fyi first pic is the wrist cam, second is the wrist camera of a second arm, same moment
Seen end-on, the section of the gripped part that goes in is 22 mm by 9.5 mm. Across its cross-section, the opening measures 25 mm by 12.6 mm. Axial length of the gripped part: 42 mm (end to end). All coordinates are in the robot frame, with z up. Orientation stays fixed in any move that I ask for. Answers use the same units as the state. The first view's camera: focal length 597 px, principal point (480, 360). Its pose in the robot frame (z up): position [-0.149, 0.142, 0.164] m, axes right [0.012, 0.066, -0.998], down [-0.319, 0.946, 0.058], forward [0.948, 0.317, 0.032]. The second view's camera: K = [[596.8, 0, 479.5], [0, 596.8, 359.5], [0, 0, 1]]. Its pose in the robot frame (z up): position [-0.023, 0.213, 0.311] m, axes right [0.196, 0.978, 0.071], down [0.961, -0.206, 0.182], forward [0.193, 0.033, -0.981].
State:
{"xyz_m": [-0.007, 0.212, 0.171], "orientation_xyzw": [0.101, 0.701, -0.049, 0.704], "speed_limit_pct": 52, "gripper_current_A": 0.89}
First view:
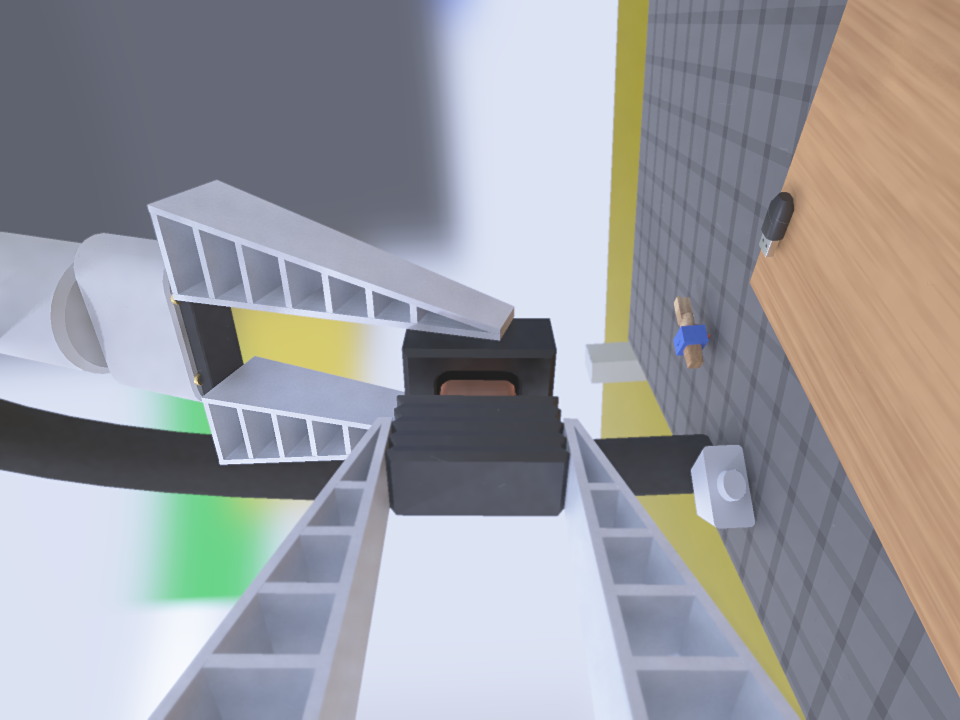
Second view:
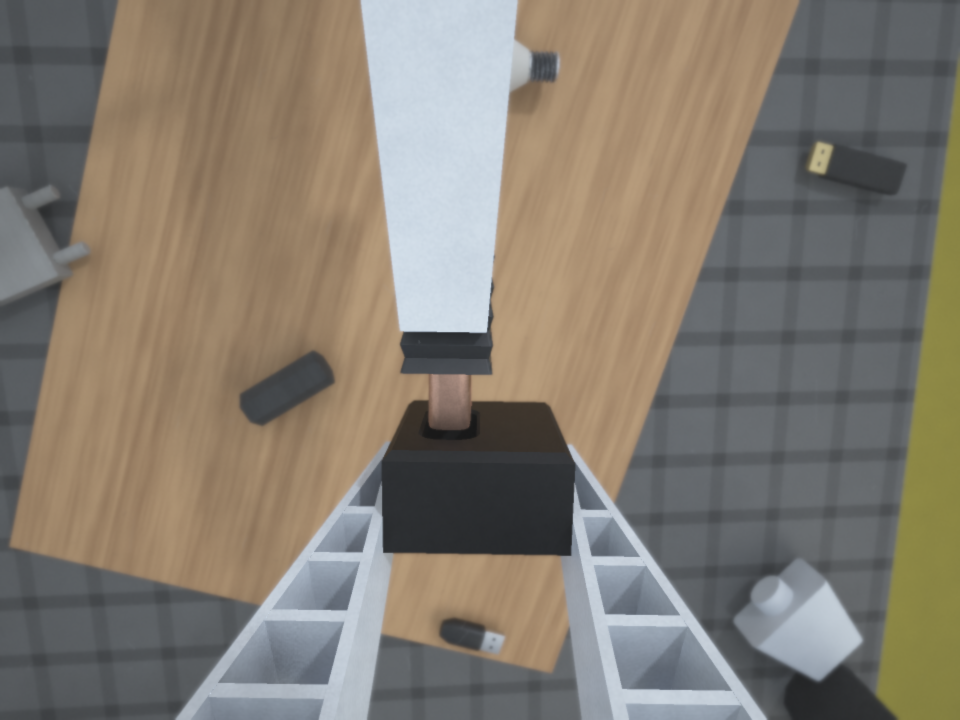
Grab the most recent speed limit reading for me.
52%
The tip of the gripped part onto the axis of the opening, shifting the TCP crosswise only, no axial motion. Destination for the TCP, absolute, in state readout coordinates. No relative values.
[-0.007, 0.212, 0.171]
